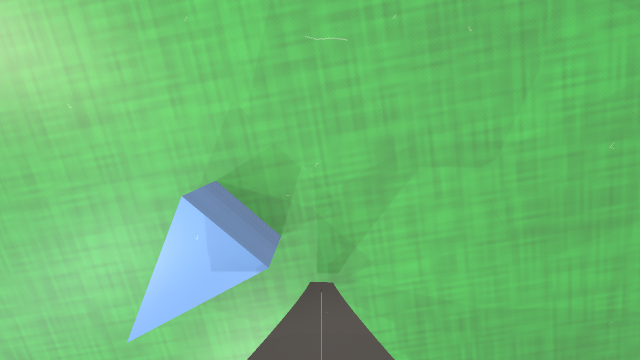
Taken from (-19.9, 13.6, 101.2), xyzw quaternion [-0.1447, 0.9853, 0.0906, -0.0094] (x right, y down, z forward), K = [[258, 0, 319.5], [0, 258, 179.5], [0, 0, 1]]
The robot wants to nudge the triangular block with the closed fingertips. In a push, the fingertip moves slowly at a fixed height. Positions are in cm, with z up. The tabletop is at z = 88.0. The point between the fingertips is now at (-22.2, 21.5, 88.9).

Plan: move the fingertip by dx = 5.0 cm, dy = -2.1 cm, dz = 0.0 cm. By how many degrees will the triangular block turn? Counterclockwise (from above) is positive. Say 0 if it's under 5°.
41

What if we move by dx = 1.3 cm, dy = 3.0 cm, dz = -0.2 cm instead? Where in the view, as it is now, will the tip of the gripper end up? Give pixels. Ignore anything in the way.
(283, 330)

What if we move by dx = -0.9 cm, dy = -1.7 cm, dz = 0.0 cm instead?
(347, 267)
